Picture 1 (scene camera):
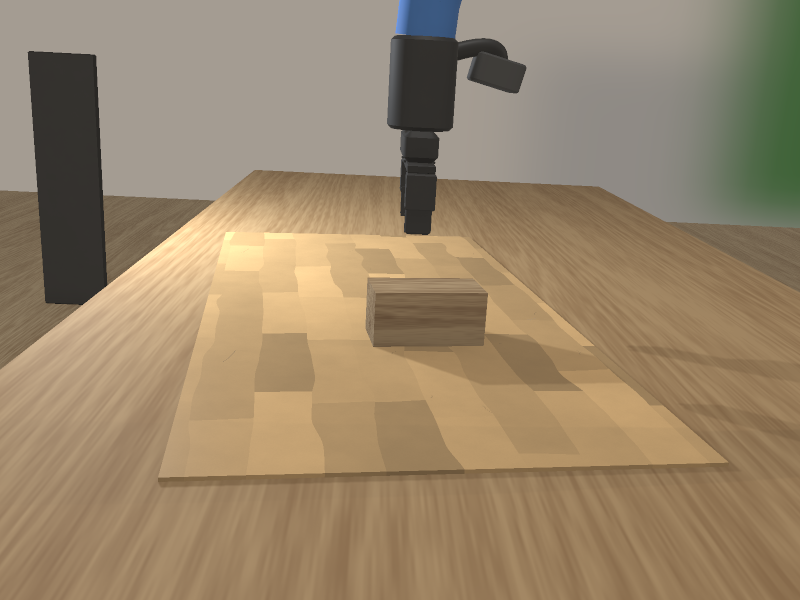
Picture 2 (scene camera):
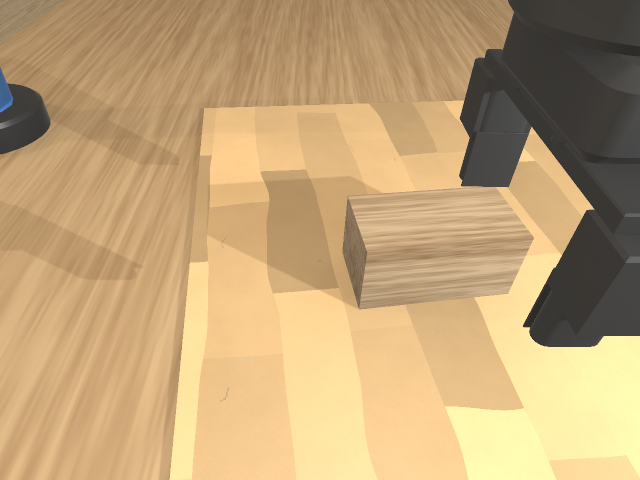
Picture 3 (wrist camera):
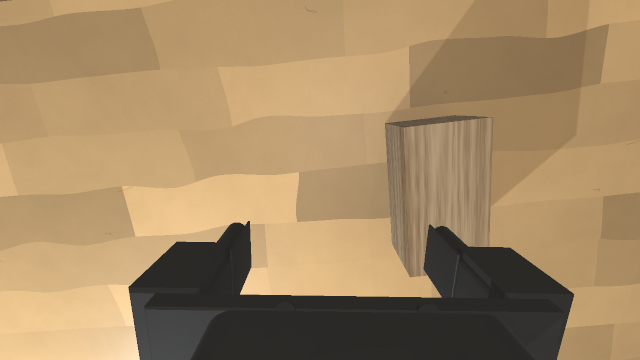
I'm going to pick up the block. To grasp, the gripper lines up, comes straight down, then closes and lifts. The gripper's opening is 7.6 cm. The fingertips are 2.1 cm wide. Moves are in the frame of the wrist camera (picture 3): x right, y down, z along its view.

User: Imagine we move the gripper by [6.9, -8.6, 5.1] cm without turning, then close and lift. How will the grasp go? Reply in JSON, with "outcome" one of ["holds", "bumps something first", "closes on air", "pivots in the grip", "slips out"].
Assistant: {"outcome": "closes on air"}

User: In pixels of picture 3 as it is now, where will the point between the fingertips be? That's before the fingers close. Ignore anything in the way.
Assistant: [446, 85]

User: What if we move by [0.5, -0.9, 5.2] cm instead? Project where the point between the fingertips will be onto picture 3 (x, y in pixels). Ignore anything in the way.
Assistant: [341, 211]

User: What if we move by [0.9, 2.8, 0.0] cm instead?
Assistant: [359, 310]

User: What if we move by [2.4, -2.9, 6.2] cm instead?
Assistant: [368, 179]

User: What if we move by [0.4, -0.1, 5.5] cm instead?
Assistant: [338, 224]

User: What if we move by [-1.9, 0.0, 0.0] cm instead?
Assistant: [294, 245]

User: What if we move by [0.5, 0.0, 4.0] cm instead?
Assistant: [343, 229]

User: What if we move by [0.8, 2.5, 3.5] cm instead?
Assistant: [348, 276]
